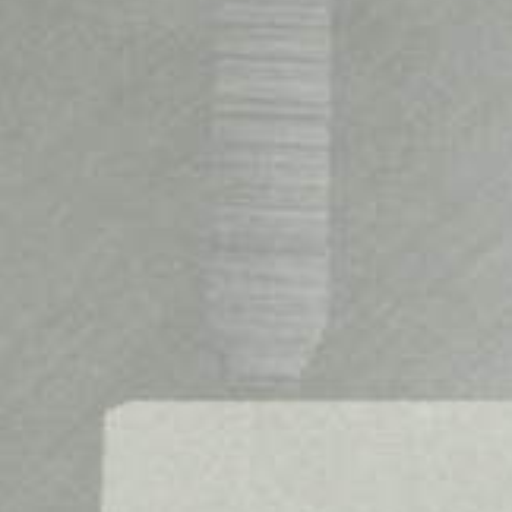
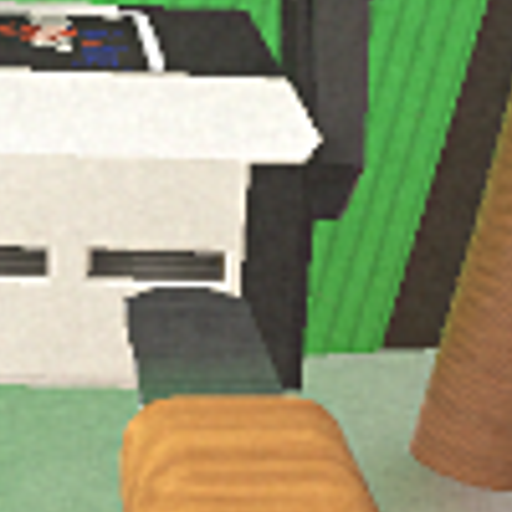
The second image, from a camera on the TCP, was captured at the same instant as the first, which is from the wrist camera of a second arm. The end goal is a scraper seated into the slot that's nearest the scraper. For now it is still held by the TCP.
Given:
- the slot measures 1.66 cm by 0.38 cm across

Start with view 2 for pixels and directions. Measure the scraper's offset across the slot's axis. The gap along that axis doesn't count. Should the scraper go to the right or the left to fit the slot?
It should go to the left.
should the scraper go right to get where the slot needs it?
no
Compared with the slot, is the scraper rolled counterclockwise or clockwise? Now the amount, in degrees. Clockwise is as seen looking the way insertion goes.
Counterclockwise, 2.3°
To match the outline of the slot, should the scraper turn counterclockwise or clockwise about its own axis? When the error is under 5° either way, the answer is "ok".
ok
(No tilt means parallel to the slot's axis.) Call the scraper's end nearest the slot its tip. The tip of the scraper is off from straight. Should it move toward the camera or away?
toward
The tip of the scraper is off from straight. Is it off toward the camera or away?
away
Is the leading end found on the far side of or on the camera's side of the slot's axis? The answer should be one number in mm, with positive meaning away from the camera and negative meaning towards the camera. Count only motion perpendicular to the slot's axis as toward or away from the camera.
0.6
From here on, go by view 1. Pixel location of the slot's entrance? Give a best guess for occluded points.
(284, 456)
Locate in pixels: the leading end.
(265, 387)
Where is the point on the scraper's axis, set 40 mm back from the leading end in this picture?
(272, 81)
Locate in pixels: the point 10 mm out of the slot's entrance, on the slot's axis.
(283, 376)
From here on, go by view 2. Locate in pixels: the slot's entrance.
(157, 267)
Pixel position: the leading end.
(180, 289)
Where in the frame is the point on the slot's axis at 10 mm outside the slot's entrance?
(163, 292)
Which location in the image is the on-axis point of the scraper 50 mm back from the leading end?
(210, 394)
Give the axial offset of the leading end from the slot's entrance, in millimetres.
8.6 mm
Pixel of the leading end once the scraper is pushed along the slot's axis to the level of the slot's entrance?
(174, 267)
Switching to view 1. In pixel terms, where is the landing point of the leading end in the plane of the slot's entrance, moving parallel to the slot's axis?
(266, 456)
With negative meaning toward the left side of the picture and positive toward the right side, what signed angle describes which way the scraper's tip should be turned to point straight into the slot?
+2.0°
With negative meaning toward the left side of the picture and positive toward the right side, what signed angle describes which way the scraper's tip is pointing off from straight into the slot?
-2.0°
